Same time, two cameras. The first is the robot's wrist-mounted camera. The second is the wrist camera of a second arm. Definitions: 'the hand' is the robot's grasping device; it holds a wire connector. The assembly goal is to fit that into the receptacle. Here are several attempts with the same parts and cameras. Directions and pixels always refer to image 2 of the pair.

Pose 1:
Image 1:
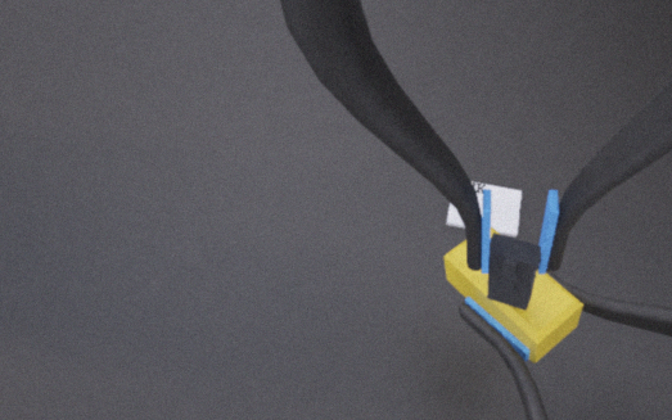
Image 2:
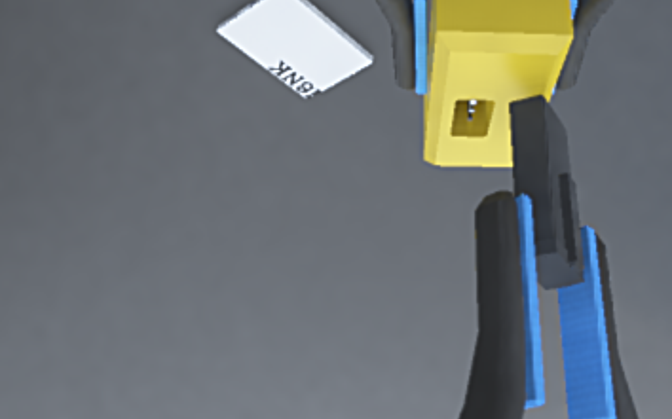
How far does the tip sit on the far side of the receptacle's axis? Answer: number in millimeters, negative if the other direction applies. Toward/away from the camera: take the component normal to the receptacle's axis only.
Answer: -5

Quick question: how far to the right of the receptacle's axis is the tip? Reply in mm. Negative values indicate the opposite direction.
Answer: 10

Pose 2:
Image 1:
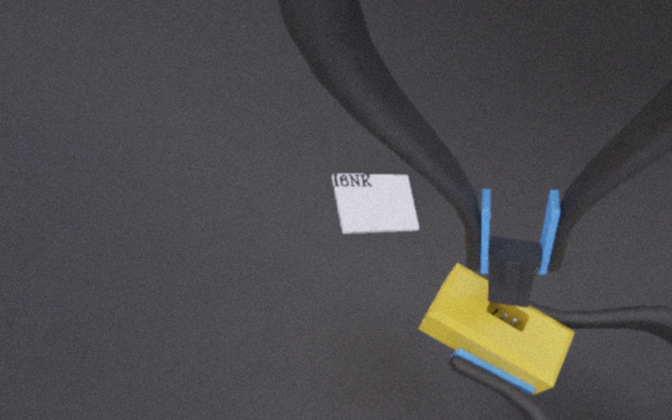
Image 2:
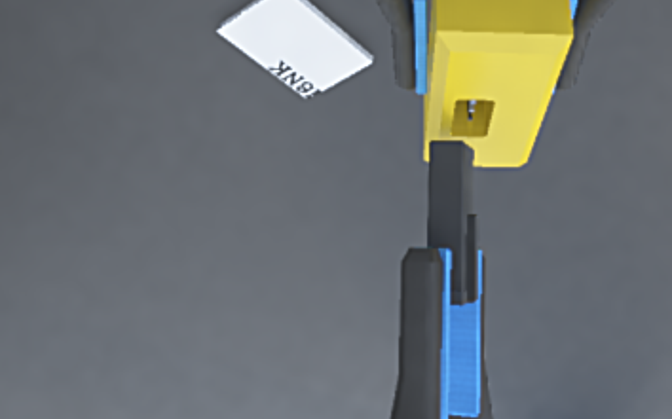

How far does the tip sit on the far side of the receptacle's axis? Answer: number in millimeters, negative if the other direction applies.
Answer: 2

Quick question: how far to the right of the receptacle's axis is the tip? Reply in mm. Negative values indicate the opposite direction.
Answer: -3

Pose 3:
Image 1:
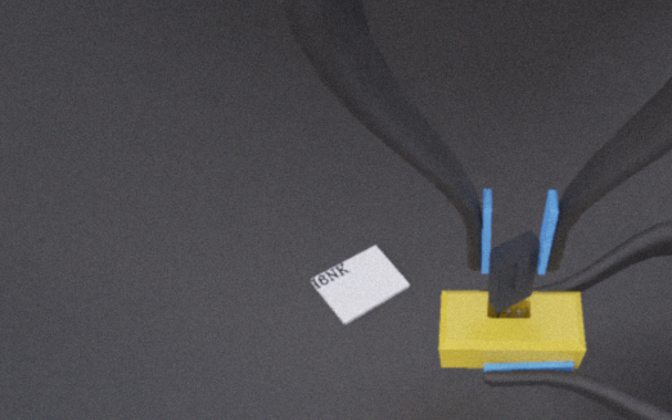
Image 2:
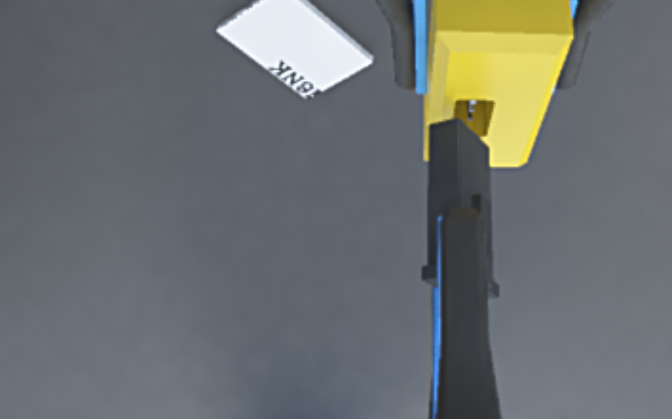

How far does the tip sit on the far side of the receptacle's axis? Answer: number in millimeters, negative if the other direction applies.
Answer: 0

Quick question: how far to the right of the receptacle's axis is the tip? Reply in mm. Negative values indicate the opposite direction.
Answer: -2

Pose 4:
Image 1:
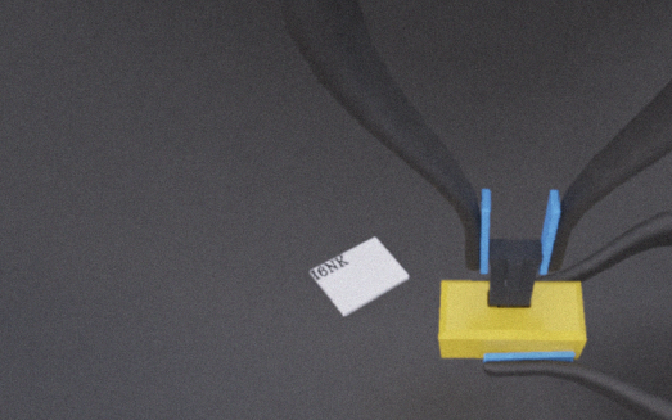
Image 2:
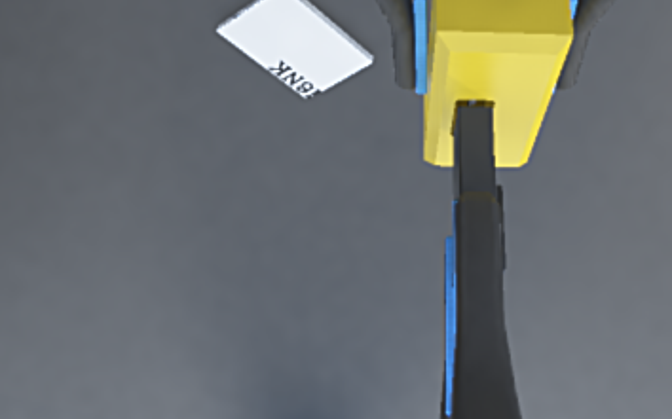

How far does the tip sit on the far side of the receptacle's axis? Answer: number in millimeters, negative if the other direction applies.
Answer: 0

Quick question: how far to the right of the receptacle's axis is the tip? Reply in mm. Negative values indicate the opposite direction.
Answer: 0

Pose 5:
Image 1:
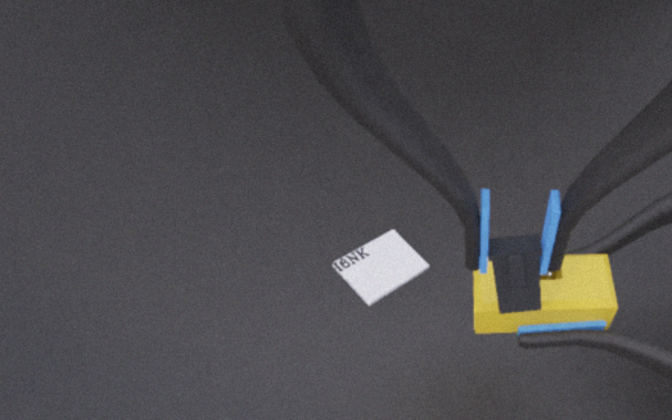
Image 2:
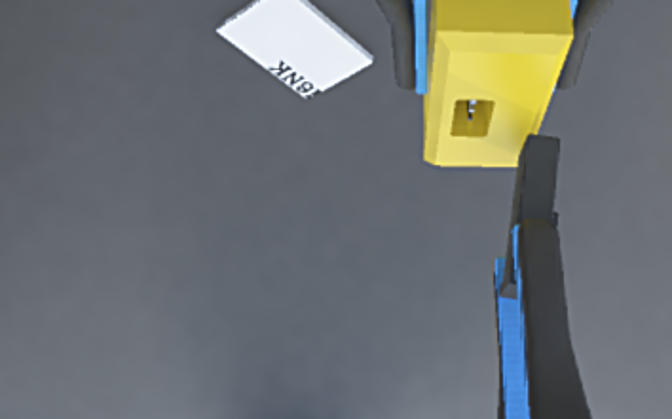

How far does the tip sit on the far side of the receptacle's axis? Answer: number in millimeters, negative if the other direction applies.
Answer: 9

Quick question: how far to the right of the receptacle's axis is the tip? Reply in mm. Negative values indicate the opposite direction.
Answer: 11
